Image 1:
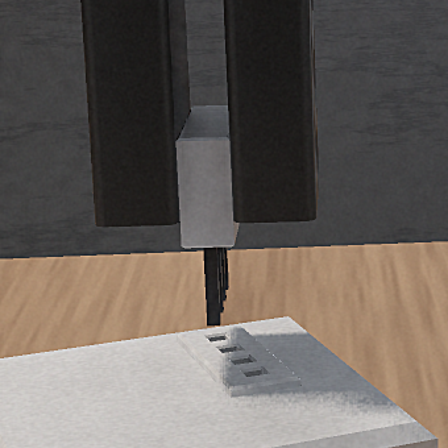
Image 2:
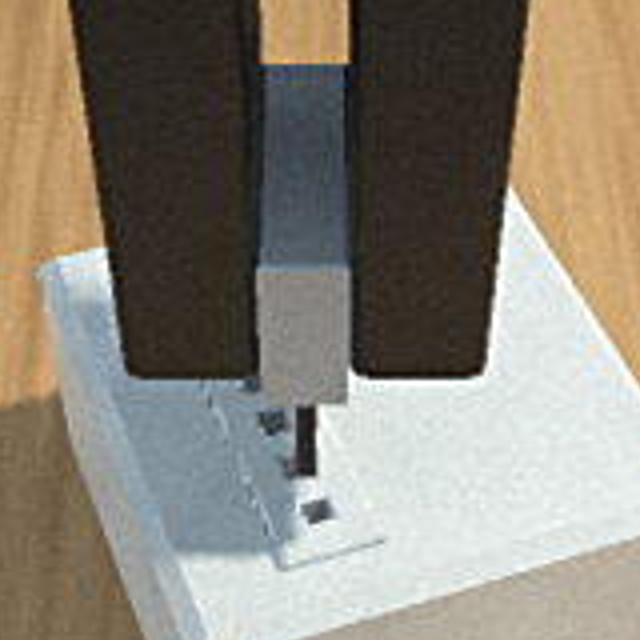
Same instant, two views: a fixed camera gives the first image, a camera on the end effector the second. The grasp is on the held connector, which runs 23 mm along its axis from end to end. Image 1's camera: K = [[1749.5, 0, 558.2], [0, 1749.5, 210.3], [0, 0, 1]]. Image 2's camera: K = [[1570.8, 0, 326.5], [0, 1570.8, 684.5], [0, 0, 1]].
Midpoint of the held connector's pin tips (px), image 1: x=218, y=305
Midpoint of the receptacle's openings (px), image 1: x=236, y=353
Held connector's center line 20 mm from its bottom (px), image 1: x=210, y=147
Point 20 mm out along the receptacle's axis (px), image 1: x=228, y=197
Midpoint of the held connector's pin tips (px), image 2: x=307, y=398
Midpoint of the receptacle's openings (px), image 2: x=285, y=442
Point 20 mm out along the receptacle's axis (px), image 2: x=280, y=257
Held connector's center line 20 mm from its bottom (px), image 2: x=304, y=198
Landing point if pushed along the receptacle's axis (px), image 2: x=308, y=449
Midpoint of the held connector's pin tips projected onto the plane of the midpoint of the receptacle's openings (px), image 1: x=220, y=352

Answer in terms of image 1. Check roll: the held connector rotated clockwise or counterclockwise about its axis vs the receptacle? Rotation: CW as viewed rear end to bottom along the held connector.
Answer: Clockwise

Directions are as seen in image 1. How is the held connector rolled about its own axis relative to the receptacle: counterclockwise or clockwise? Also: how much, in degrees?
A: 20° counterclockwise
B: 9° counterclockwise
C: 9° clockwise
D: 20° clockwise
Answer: D

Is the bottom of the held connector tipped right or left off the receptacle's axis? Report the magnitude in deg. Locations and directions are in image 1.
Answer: 0°

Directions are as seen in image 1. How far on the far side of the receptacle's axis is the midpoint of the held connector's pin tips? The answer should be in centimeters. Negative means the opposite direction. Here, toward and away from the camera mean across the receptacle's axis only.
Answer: 0.09

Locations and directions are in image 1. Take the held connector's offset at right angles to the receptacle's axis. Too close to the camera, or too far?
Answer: Too far.

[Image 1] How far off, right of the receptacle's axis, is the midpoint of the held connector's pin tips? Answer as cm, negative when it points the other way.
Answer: -0.19

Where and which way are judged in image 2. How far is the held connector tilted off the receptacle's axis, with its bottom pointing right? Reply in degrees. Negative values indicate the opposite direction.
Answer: 0
